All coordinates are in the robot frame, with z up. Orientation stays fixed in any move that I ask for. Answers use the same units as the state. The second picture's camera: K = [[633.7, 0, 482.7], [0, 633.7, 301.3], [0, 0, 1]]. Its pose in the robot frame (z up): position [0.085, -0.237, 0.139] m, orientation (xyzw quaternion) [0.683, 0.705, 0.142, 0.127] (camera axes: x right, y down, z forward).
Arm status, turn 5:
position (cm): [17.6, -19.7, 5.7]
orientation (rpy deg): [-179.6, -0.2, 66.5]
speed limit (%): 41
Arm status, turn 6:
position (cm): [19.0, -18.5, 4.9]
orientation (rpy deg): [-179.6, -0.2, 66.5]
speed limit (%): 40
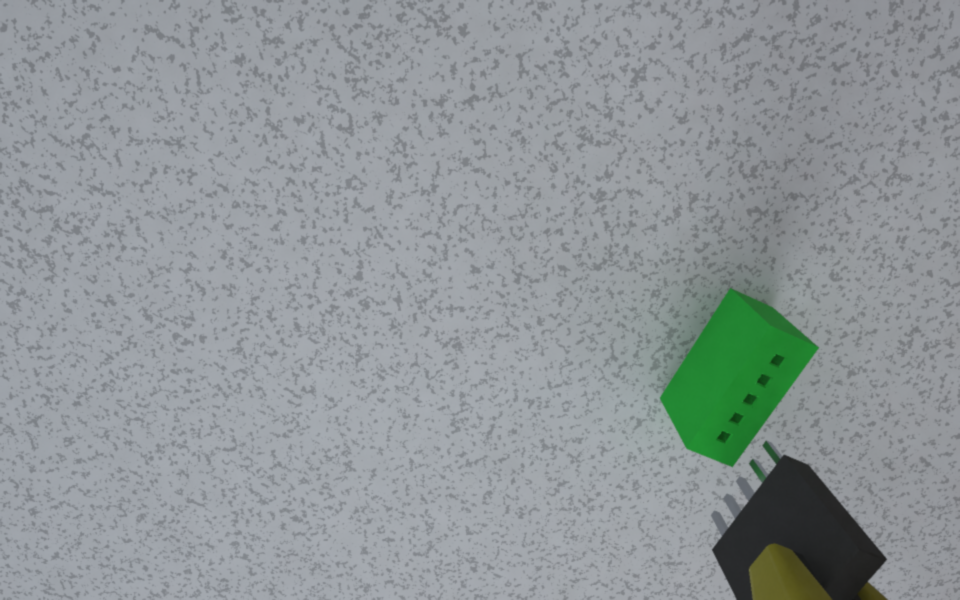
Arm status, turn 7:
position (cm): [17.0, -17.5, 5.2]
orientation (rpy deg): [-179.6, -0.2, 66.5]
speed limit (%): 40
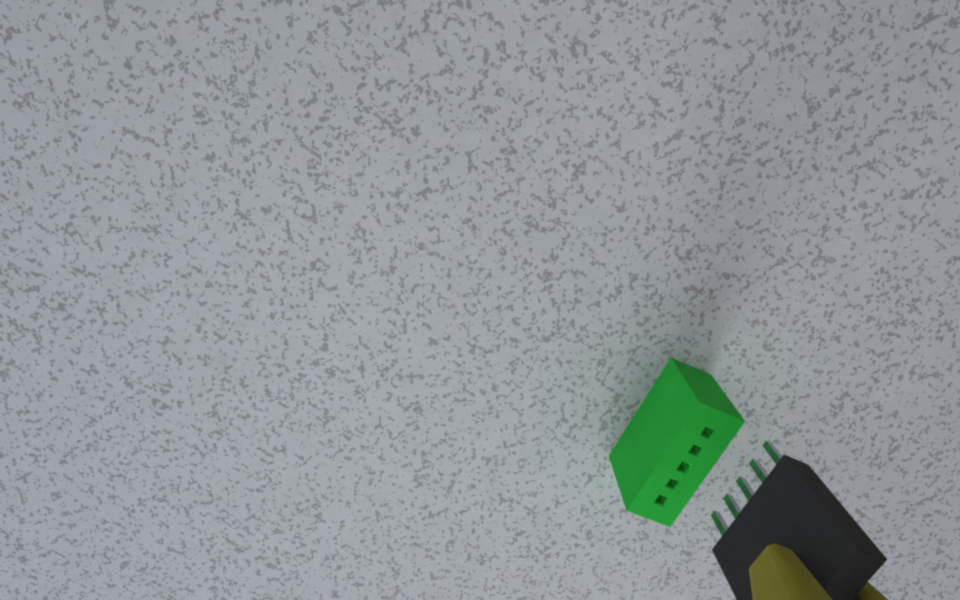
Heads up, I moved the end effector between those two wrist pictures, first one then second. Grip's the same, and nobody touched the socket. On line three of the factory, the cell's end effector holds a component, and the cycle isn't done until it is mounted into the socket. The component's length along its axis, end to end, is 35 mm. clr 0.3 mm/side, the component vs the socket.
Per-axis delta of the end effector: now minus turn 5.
[-0.6, 2.2, -0.5]
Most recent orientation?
[-179.6, -0.2, 66.5]
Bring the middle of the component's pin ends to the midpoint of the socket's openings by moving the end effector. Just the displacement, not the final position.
[0.1, -1.1, -0.5]
